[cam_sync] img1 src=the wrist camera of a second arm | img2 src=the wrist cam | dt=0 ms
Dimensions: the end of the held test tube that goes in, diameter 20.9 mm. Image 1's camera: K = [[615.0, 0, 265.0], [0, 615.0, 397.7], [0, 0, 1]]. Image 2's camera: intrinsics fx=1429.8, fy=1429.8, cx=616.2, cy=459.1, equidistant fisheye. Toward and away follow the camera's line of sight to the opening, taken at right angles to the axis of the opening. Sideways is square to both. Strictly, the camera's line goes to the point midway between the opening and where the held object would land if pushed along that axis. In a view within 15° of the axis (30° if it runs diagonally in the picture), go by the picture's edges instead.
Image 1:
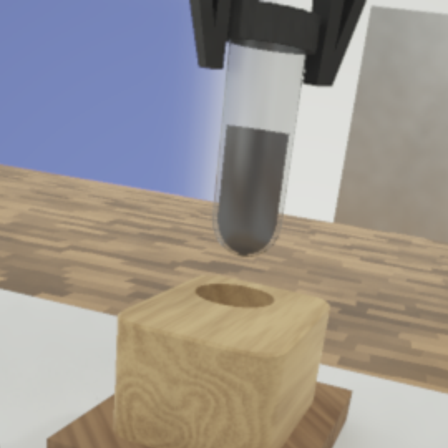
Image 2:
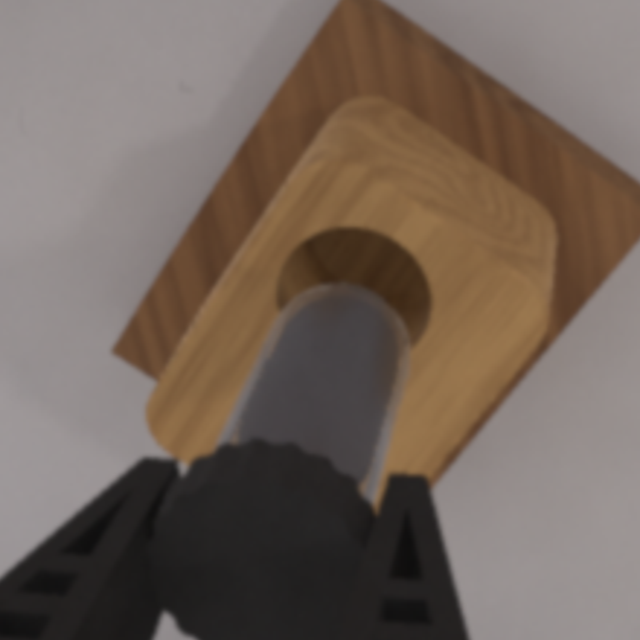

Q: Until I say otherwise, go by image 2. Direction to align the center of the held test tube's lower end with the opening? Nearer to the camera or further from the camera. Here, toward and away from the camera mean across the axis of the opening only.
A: Further

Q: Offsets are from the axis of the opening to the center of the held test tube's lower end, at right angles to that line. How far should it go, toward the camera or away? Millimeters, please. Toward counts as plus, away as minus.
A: -1.9 mm

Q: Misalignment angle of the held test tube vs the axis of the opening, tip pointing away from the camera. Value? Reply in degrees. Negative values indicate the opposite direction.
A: 0

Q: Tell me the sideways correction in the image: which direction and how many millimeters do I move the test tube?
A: Left, 0.9 mm

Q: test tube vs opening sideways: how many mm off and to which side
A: 0.9 mm, right
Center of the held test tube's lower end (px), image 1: [243, 255]
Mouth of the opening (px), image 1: [235, 295]
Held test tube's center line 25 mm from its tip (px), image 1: [253, 169]
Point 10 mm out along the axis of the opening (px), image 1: [238, 263]
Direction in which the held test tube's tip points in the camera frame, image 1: [-0.13, 0.90, 0.41]
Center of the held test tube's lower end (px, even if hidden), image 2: [349, 325]
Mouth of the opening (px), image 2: [353, 300]
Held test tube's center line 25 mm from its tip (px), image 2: [319, 406]
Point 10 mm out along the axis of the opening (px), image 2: [342, 328]
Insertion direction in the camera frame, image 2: [0.00, -0.52, 0.86]
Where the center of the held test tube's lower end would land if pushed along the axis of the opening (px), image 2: [362, 292]
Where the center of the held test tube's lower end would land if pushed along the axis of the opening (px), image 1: [238, 293]
